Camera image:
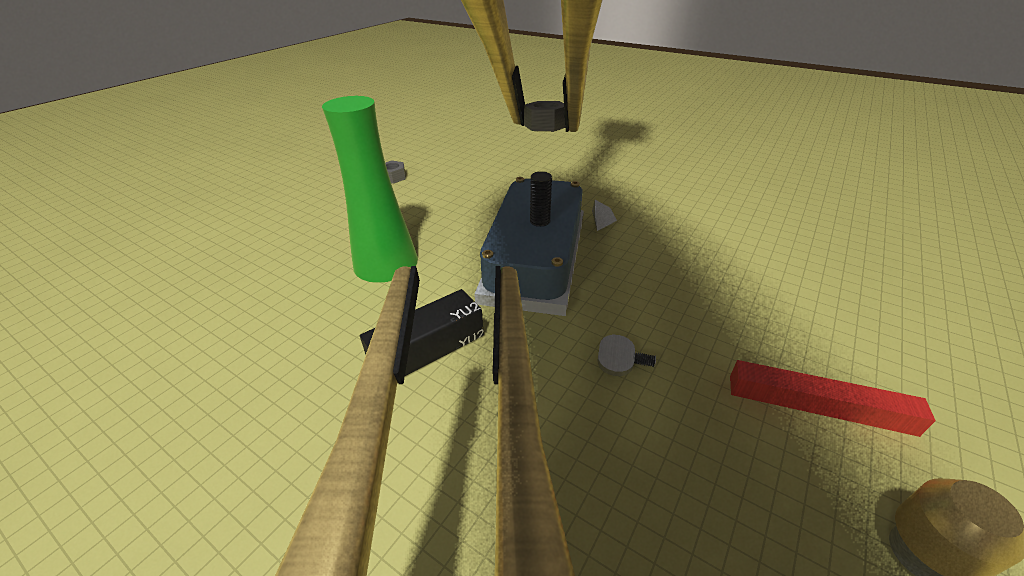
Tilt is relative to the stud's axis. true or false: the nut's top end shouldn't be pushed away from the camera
true
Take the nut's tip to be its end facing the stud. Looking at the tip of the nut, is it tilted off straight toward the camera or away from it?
Toward
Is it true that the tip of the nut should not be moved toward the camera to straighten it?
Yes
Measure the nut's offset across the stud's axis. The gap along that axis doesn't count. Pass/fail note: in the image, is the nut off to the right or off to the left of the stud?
Off to the right
